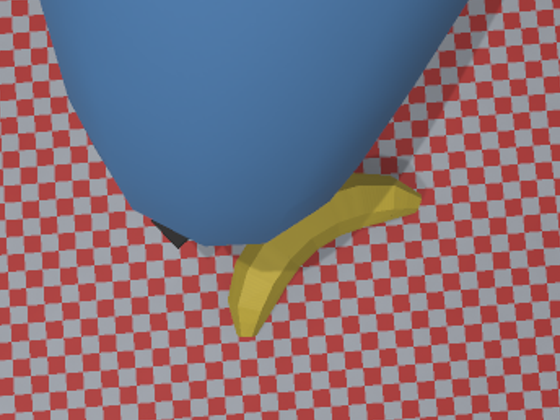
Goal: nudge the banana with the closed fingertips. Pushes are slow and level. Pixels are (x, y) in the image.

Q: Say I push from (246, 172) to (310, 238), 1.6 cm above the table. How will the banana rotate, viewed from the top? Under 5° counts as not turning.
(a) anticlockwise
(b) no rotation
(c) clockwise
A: b
